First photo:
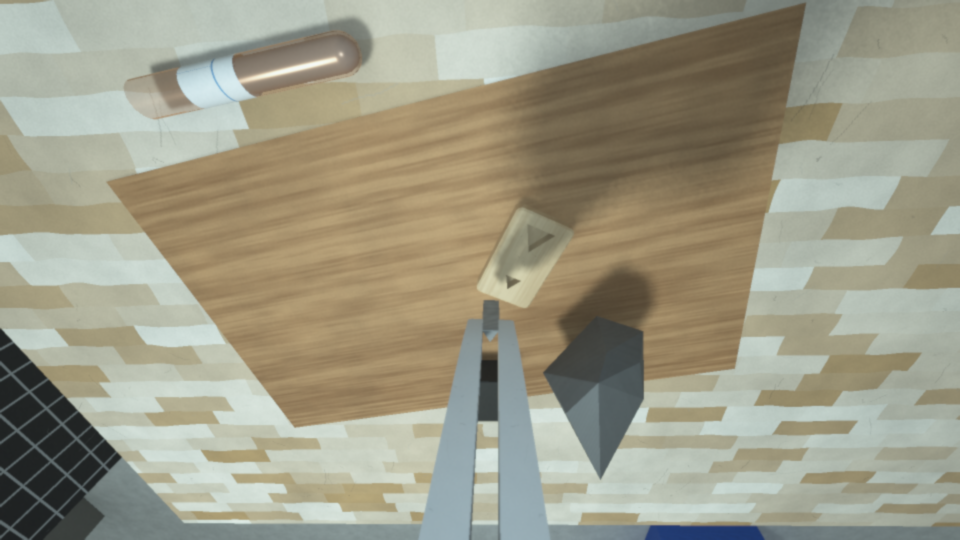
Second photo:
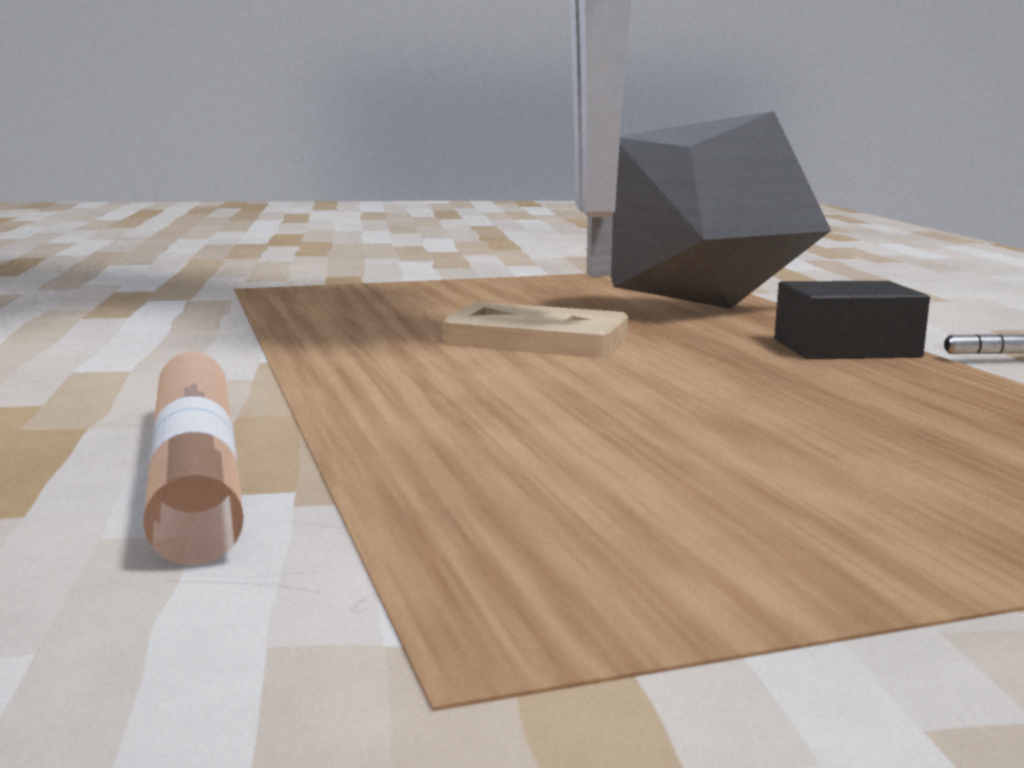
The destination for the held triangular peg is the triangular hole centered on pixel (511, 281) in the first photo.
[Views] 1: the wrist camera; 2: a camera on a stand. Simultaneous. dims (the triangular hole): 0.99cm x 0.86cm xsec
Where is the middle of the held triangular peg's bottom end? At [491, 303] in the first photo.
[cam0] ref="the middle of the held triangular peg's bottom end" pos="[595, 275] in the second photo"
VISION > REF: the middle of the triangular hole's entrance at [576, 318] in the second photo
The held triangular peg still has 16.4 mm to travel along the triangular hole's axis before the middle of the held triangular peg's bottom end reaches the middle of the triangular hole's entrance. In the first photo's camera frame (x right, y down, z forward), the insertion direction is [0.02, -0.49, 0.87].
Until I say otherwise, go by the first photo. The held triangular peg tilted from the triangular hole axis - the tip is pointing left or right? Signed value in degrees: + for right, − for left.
1
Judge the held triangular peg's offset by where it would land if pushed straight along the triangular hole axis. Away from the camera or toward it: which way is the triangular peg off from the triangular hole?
away
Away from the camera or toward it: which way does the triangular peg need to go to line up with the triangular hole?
toward
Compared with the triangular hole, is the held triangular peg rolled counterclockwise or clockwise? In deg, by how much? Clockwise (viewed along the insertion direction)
Counterclockwise, 23 degrees
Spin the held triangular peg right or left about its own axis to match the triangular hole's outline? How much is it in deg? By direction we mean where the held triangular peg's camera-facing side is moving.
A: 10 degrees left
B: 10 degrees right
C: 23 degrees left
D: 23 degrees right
D
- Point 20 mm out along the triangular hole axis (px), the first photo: [513, 301]
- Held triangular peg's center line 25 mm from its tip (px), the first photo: [490, 333]
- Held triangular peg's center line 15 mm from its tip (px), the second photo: [597, 229]
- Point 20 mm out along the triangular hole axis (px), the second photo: [577, 259]
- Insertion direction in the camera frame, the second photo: [-0.01, 0.97, 0.26]
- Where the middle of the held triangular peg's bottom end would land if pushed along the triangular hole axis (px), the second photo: [594, 325]
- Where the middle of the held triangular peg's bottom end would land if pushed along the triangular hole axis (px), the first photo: [491, 287]
